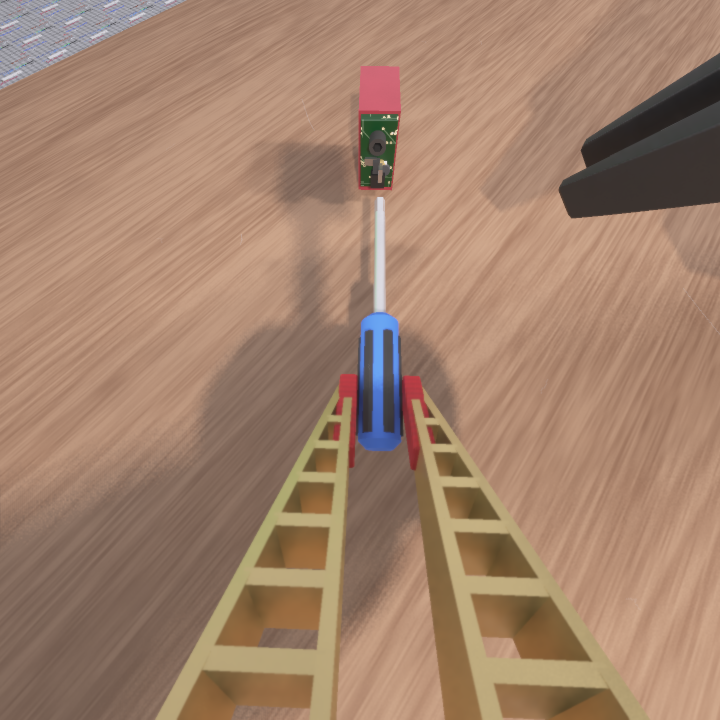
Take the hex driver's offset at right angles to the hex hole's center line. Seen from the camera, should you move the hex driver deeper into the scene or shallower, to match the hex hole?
Deeper
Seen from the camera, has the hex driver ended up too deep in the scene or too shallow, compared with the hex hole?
Too shallow
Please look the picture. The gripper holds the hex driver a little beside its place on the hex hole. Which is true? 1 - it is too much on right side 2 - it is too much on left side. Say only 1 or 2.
1
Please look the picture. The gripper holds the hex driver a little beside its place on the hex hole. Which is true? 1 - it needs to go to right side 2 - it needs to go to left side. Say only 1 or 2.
2
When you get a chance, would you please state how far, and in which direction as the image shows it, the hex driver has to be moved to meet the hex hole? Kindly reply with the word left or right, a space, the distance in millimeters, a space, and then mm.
left 1.4 mm
